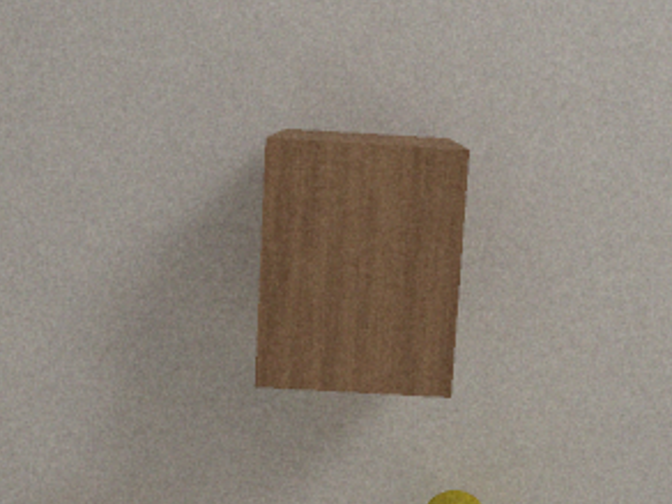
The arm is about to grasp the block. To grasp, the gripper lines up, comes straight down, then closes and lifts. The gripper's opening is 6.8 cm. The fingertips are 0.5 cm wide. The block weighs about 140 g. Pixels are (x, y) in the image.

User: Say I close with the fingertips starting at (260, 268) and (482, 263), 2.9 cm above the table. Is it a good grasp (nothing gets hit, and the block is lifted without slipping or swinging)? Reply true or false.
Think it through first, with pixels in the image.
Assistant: Way in: clear.
The fingers overlap it by 3.3 cm from their tips.
Width at the pads: 5.4 cm
Once gripped, the pads press on it head-on.
Weight: about 140 g
Center of mass: (361, 251), 0.6 cm horizontally from the middle of where it's gripped
The pads can hold that.
Answer: true
